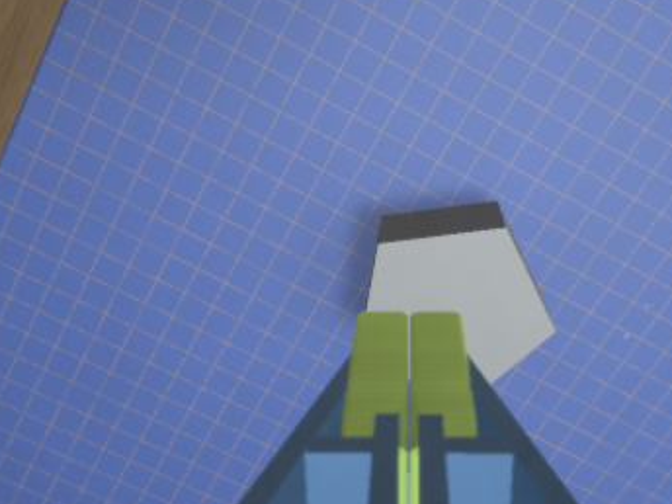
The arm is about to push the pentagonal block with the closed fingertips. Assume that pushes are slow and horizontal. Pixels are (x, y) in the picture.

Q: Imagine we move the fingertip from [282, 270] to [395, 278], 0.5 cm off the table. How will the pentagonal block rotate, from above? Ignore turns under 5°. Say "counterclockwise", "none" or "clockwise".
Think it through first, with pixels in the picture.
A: In the picture, it goes mostly right.
The center of mass is at [450, 297]. Projected to the push's height, it's at [449, 286].
The push's line passes through the center of mass.
Pushing right, through the center of mass, slides it with almost no turn.
Answer: none
